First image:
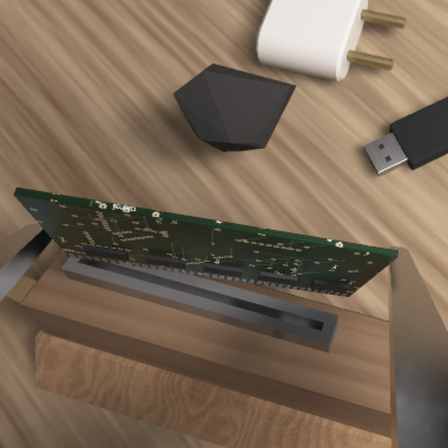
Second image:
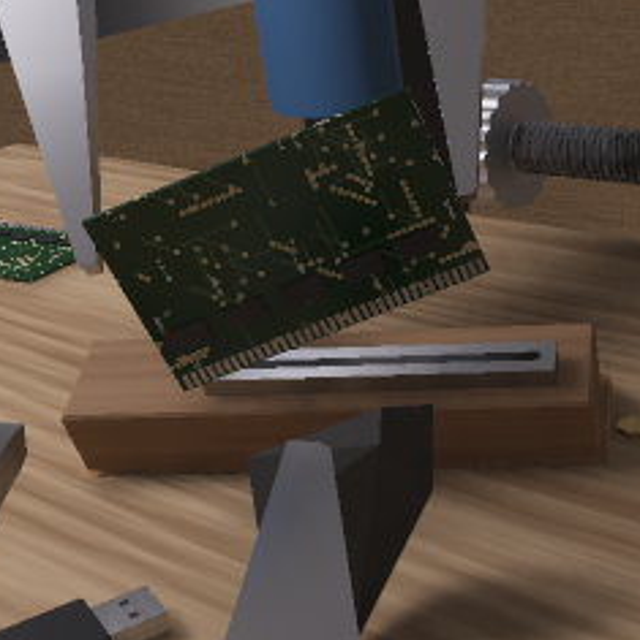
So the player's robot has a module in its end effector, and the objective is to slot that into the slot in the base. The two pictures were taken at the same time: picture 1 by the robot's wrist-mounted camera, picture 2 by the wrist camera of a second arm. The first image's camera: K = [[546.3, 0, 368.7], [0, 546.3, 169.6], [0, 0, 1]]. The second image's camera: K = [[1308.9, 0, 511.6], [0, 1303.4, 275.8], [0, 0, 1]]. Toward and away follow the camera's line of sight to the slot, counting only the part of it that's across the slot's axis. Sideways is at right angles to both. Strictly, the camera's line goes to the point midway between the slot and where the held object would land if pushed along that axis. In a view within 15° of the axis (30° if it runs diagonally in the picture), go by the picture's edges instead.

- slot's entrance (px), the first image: (197, 291)
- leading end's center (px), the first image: (216, 275)
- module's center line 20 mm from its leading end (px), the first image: (217, 257)
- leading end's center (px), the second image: (335, 330)
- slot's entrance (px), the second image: (376, 360)
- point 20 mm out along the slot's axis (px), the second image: (359, 299)
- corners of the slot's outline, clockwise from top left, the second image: (221, 361), (538, 351), (537, 359), (219, 369)
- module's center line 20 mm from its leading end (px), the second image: (296, 257)
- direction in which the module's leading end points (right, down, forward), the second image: [0.37, 0.82, 0.43]
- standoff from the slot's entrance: 11.3 mm
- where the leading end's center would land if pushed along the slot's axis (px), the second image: (345, 364)
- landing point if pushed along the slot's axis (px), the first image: (221, 295)

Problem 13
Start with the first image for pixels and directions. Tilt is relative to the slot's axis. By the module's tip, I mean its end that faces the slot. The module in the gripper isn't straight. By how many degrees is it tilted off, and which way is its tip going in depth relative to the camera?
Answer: 21°, tip away from the camera

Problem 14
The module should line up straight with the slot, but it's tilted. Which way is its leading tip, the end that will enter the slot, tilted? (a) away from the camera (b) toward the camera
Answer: a

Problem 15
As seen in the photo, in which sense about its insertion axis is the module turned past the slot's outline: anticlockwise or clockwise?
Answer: anticlockwise

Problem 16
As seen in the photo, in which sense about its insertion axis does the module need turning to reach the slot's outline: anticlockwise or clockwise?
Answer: clockwise

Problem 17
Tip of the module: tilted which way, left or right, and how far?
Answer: 3° to the left

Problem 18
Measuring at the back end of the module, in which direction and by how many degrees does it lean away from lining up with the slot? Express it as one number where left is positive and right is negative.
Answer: -3°

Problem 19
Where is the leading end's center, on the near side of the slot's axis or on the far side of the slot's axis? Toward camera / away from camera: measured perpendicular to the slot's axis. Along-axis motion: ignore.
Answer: near side

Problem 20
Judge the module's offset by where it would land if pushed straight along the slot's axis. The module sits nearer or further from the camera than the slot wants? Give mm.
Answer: Nearer, 4.0 mm.

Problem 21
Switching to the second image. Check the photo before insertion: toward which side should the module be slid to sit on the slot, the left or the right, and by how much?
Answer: The right, 7.0 mm

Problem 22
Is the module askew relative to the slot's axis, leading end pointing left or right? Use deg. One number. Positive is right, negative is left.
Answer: +10
